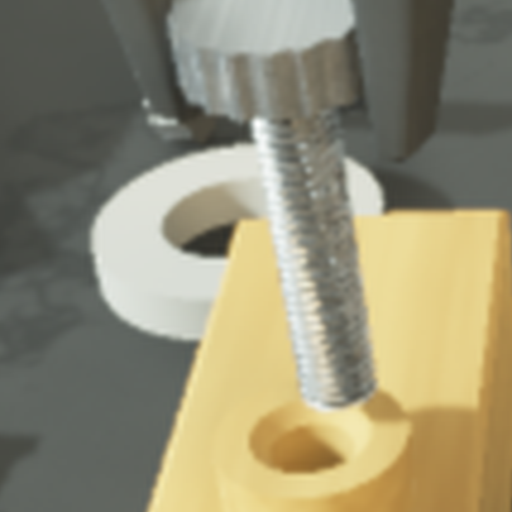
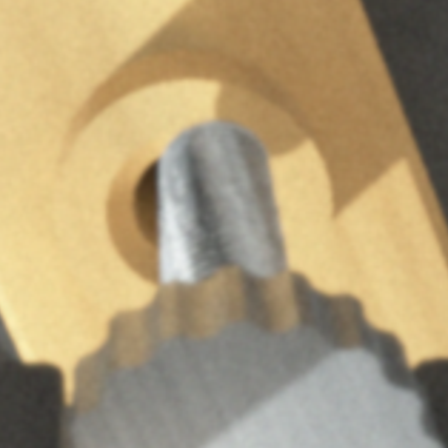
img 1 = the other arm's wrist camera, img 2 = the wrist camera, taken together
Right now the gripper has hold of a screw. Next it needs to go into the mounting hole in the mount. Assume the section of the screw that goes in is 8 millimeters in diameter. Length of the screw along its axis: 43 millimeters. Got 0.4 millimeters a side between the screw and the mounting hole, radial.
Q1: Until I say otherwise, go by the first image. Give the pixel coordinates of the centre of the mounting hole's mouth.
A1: [309, 435]
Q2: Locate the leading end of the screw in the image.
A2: [339, 389]
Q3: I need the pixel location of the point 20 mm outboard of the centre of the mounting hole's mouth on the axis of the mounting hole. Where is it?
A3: [283, 267]
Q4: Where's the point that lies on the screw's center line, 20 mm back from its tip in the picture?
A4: [312, 223]
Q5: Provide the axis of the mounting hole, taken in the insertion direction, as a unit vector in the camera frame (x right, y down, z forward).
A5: [0.12, 0.78, 0.62]
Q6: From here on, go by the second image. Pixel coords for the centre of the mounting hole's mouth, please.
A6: [192, 213]
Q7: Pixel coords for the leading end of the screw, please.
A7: [214, 170]
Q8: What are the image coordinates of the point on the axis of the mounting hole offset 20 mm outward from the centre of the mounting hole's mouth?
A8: [198, 326]
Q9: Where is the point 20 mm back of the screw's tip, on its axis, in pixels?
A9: [228, 294]
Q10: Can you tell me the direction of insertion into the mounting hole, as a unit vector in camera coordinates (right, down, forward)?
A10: [0.04, -0.33, 0.94]
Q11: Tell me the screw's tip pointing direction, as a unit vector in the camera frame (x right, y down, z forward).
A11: [0.02, -0.37, 0.93]
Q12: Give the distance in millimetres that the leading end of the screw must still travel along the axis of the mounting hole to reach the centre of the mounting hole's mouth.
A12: 3 mm
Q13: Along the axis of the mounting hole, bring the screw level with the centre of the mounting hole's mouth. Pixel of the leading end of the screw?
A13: [213, 155]
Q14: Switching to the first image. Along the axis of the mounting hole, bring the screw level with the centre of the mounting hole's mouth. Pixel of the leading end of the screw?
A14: [343, 413]
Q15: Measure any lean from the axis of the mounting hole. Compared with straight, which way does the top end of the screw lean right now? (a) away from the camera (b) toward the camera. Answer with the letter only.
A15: b
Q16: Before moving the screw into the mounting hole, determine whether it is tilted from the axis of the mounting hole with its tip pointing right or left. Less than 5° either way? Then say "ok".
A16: ok
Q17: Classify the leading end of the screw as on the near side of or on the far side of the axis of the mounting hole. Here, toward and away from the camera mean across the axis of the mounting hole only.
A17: Far side
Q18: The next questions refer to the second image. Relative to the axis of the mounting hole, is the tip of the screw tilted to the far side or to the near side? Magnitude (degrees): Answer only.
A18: 2° to the near side
